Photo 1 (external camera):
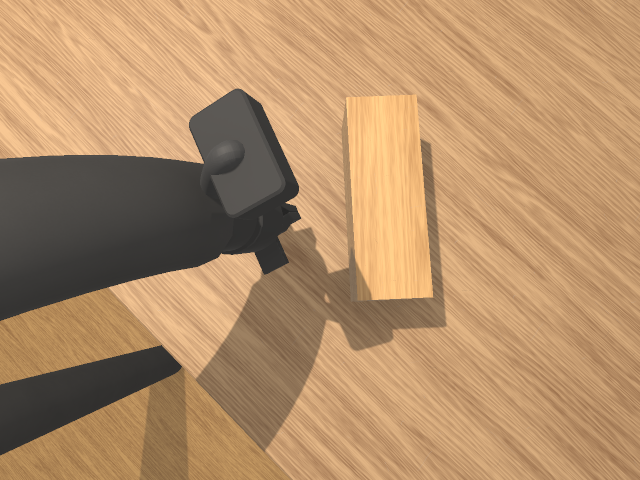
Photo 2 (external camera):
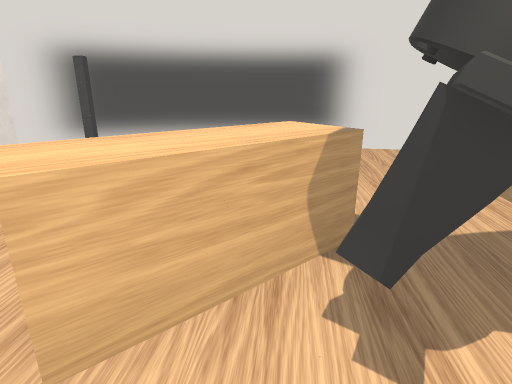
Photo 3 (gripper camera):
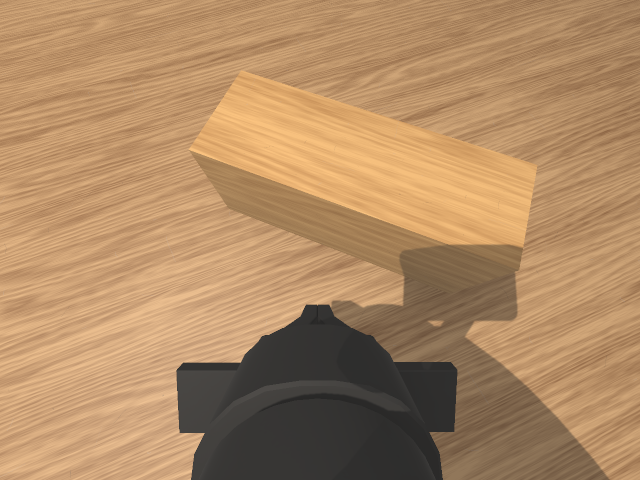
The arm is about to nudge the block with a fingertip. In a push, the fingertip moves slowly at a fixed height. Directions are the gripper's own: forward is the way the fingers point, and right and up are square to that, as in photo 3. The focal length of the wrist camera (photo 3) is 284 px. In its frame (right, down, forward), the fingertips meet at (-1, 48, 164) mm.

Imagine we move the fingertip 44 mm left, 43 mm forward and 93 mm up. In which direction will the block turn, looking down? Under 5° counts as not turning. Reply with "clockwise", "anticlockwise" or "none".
clockwise

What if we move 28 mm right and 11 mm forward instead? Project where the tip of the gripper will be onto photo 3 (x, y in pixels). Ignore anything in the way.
(363, 315)

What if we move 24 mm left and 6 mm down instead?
(276, 333)

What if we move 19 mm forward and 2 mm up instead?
(316, 308)

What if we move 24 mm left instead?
(275, 322)
